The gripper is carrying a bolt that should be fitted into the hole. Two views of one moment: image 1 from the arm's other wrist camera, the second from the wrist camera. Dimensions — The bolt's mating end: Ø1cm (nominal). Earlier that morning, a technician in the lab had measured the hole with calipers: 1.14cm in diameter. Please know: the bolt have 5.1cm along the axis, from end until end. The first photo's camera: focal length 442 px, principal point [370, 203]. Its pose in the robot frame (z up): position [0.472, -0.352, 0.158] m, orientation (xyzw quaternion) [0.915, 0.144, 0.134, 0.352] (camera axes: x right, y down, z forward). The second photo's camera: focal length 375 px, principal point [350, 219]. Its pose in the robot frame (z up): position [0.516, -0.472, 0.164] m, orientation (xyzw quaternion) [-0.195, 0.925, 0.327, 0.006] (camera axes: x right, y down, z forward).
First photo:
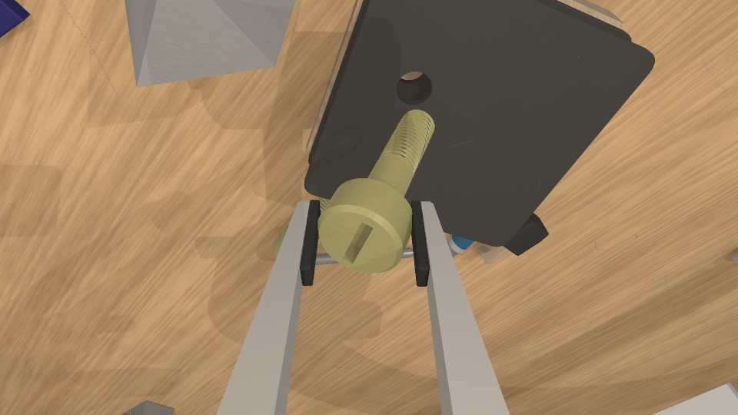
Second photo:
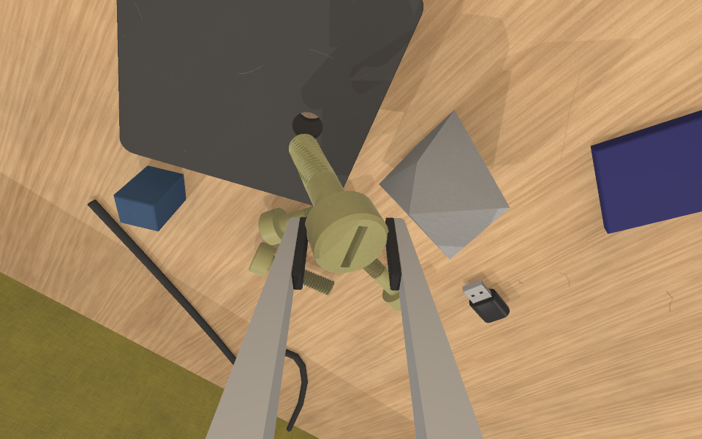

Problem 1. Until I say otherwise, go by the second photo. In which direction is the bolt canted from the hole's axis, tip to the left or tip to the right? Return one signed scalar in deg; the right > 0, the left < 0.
-19
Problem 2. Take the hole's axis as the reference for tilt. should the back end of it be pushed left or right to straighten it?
left
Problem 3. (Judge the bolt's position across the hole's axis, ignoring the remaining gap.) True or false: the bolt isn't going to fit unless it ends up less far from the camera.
False
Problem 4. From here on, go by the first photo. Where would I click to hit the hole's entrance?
[414, 88]
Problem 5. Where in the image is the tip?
[418, 124]
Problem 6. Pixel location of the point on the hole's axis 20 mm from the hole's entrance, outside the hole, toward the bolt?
[419, 120]
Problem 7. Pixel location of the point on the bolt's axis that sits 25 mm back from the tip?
[392, 173]
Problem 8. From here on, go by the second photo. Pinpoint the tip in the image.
[302, 146]
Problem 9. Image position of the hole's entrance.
[307, 126]
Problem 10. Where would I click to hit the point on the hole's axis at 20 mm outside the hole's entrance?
[302, 154]
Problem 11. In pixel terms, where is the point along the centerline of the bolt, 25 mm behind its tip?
[323, 187]
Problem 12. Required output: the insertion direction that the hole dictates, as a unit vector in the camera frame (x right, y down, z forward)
[0.00, -0.65, 0.76]
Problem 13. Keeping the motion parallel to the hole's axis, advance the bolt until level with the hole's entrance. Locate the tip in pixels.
[307, 121]
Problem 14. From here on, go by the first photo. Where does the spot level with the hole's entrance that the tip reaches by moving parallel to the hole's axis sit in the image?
[413, 94]
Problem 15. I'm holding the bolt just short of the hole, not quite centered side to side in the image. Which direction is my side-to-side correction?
Rightward.
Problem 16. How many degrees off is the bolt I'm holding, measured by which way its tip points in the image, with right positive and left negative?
19°
